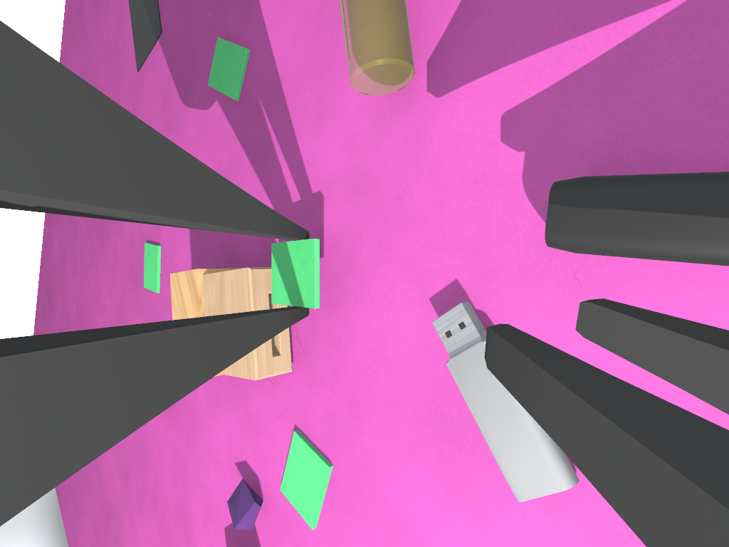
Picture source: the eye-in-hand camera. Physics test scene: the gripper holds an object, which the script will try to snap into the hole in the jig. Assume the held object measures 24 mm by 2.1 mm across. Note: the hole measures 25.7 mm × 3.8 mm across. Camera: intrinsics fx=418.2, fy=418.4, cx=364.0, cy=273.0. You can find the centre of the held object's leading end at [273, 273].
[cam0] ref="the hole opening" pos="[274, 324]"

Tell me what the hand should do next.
Swing the object's back end 4° toward the top of the picture and 7° to the far side, pivoting on its leading end. Shift the object 20.7 mm toward the bottom of the picture and 2.7 mm to the far side. Then guide it straight in.
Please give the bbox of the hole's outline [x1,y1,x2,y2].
[268, 292, 280, 356]
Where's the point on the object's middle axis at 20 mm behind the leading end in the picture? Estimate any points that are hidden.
[299, 273]
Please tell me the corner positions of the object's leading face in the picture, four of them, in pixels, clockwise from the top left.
[271, 243], [276, 243], [276, 303], [271, 303]
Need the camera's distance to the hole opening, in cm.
17.8 cm
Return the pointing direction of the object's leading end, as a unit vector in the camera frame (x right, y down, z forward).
[-0.64, 0.00, 0.77]
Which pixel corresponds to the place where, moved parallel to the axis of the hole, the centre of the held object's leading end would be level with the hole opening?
[266, 274]
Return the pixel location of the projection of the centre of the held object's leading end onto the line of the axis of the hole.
[281, 324]
